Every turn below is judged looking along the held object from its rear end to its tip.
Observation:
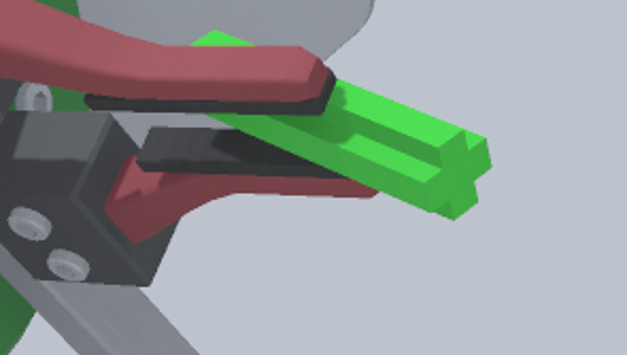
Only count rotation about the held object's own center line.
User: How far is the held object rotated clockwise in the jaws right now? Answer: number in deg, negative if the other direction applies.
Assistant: -21
